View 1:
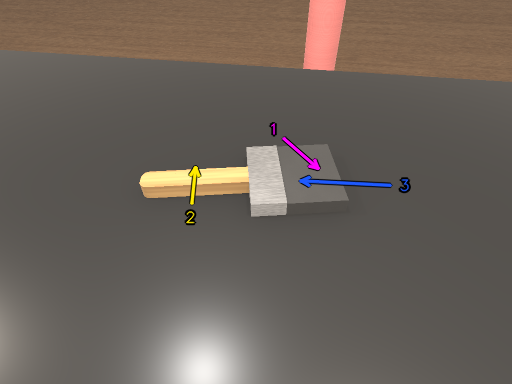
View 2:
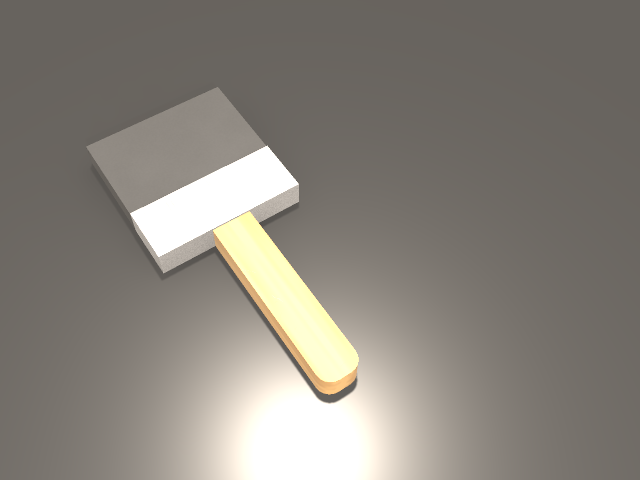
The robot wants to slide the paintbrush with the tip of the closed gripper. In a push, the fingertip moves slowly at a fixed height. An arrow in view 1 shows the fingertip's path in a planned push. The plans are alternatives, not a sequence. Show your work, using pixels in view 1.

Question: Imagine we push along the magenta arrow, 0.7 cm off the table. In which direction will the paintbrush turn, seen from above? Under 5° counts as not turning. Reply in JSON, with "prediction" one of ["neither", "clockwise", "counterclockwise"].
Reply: Center of mass: (263, 178)
Path: (283, 138) to (318, 168)
Looking along the push, its line passes 4.5 cm left of the center of mass.
Pushing on the left turns it clockwise.
Answer: {"prediction": "clockwise"}

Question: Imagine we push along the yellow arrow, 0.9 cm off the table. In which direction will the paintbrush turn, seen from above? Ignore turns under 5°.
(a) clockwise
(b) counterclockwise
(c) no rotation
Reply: Center of mass: (263, 178)
Path: (191, 203) to (195, 167)
Looking along the push, its line passes 5.5 cm left of the center of mass.
Pushing on the left turns it clockwise.
Answer: a
